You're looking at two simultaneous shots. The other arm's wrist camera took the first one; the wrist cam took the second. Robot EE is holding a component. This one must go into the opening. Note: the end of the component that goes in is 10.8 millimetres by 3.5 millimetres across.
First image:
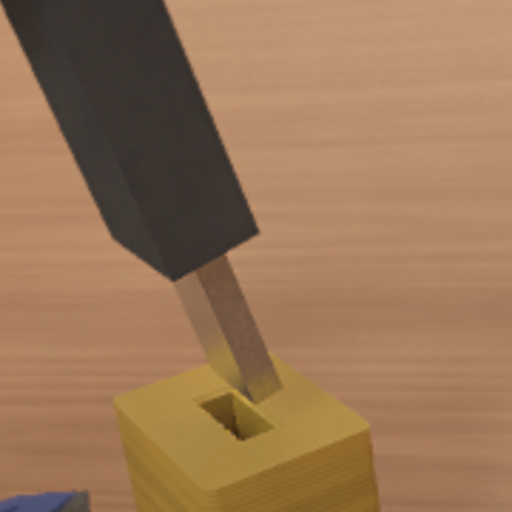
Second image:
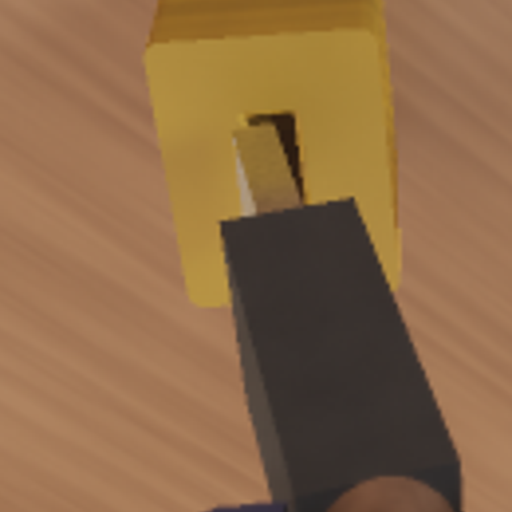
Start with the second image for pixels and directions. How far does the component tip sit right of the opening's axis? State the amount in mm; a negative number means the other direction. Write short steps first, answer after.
Tip at [258, 180], opening at [277, 175]
Gap along the axis ≈ 4.2 mm
Pushed straight in, it lands at [261, 154]
Its miss has a component of 18.2 px left
Scale that way ≈ 11.85 px/mm
Offset = 18.2 / 11.85 = 1.5 mm
Final answer: -1.5

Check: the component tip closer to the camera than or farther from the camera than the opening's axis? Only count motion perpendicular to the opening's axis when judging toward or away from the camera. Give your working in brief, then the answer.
The second image: tip at [258, 180], opening at [277, 175]
The first image: tip at [248, 380], opening at [236, 412]
Let g be the gap along the axis, d the offset away from the second image's camera, and s the offset to the right in the second image
s ≈ -1.5 mm
In the second image it looks 0.5 mm out along the axis: 0.52 g + 0.85 d + 0.01 s = 0.5
In the first image it looks 3.0 mm out along the axis: 0.89 g + 0.45 d - 0.07 s = 3.0
Solving: g = 4.3 mm, d = -2.0 mm
Final answer: Closer

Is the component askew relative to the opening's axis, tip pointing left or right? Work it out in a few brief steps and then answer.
Tip at [258, 180]
30 mm back along its center line: [330, 404]
If it were straight, that would be at [232, 411]
The difference has a component of 97.3 px right
At about 14.82 px/mm, that's 97.3 / 14.82 = 6.6 mm
Its back end leans asin(6.6 / 30) = 13° that way, so its tip points left
Final answer: Left

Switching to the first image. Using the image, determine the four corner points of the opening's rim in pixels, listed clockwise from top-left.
[197, 399], [230, 387], [276, 424], [242, 438]

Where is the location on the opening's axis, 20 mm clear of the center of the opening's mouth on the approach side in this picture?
[204, 238]

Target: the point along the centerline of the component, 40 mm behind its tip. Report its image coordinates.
[92, 30]

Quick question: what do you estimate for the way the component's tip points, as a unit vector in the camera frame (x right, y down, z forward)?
[0.31, 0.83, 0.47]

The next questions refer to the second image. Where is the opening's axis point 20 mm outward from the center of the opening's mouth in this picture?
[264, 312]

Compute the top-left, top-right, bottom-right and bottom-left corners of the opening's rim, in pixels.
[245, 119], [293, 115], [308, 229], [262, 232]

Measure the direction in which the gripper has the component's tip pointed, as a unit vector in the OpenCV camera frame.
[-0.25, -0.56, 0.79]

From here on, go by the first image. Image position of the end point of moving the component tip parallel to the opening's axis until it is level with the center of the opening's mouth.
[254, 415]
